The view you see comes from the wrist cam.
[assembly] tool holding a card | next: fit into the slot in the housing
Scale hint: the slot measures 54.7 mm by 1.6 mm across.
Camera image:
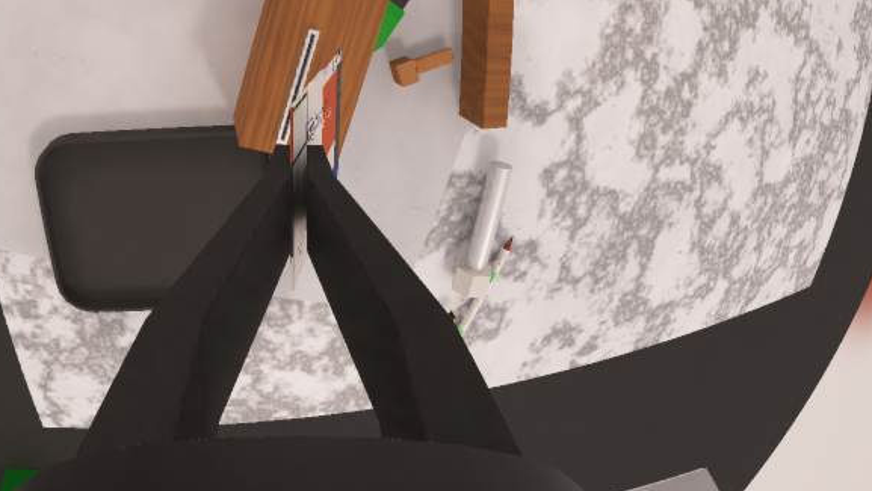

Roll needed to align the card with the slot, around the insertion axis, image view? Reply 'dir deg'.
cw 16

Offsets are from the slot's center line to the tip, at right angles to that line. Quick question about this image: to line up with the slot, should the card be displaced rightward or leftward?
It should be displaced leftward.

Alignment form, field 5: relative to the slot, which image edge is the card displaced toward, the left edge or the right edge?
Right edge

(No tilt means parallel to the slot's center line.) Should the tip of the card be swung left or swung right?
It should be swung left.

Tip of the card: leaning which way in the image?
Right

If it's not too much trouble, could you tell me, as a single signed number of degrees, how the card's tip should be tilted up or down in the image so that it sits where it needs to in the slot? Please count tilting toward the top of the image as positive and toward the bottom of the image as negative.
-2°

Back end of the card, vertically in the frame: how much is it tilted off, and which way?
2°, down

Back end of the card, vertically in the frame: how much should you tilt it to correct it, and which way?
2°, up
